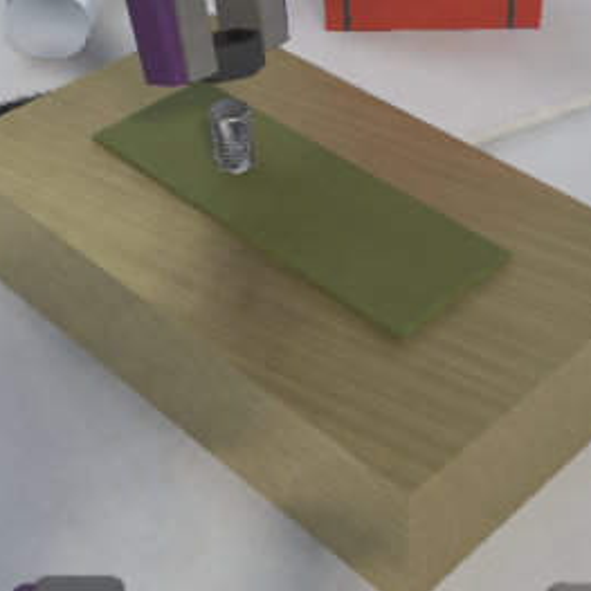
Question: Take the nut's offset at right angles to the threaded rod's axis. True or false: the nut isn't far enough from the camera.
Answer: False
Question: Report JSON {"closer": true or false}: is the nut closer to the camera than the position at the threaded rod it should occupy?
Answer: {"closer": false}
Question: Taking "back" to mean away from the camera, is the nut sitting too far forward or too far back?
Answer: too far back
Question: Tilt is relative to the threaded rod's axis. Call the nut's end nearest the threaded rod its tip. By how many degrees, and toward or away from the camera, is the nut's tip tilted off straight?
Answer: 17.4 degrees, toward the camera.
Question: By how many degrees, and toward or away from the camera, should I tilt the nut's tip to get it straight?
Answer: 17.4 degrees, away from the camera.
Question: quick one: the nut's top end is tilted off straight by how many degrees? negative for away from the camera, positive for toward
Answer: -17.4°
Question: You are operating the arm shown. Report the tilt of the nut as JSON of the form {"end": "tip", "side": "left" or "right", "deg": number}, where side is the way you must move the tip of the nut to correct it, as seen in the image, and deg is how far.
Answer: {"end": "tip", "side": "left", "deg": 4.5}
